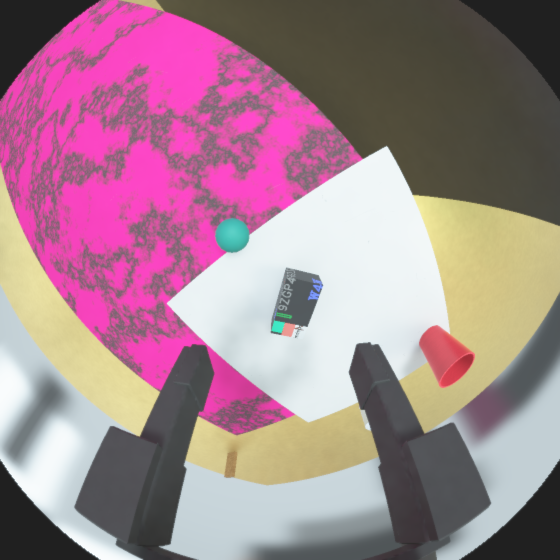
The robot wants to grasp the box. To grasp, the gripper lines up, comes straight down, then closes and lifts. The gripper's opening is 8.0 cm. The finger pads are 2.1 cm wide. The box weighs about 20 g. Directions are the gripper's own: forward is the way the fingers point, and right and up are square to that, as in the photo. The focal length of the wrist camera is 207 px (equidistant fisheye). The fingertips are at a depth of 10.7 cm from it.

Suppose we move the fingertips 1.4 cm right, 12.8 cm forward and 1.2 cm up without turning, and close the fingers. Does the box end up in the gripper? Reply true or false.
false

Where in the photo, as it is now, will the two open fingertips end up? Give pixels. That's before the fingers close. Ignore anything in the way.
(255, 265) and (329, 264)
